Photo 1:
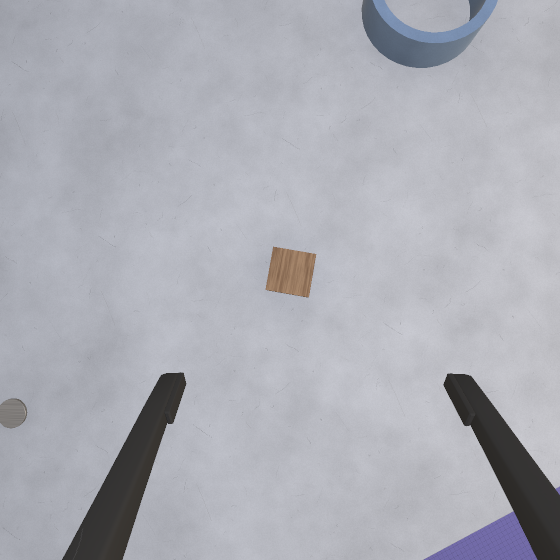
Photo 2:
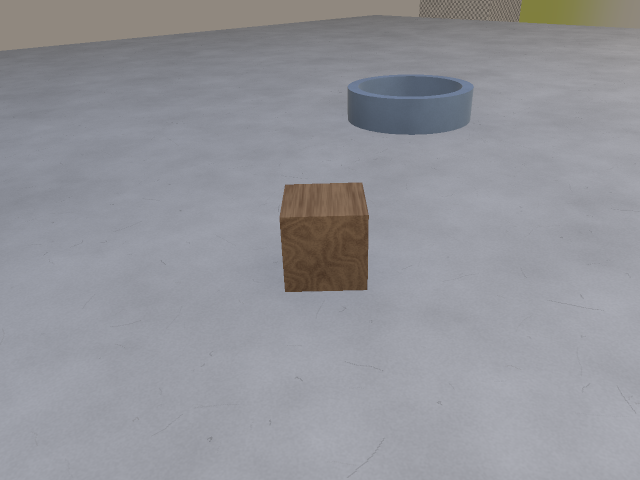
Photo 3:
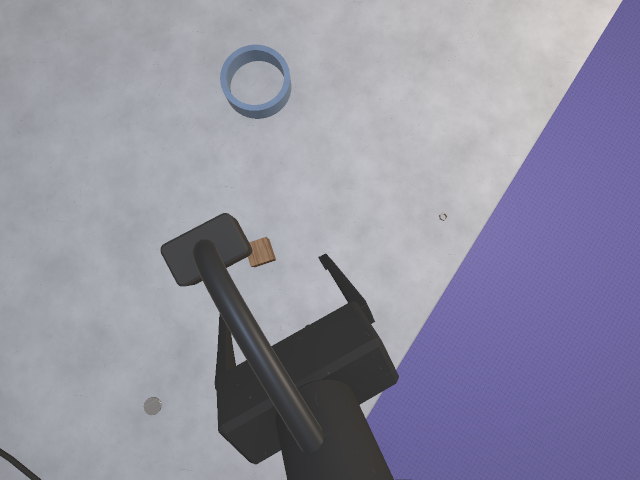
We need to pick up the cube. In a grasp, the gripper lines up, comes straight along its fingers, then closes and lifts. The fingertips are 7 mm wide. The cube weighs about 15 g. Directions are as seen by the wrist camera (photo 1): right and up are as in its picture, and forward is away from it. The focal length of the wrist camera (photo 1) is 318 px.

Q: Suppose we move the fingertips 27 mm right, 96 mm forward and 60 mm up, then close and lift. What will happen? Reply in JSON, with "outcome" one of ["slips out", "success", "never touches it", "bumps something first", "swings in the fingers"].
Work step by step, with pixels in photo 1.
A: Open fingertips: (265, 248) and (412, 247)
Their height above the table: 19 mm
Way in: clear.
The fingers overlap it by 15 mm from their tips.
They meet a corner or a slope.
That's too steep for friction to hold.
Answer: {"outcome": "slips out"}

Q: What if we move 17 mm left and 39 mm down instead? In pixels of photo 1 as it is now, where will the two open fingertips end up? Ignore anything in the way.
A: (142, 477) and (401, 480)

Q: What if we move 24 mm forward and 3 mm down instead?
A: (200, 369) and (417, 369)

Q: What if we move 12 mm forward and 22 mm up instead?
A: (193, 318) and (429, 318)

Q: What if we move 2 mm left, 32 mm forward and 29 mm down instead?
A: (201, 415) and (406, 417)
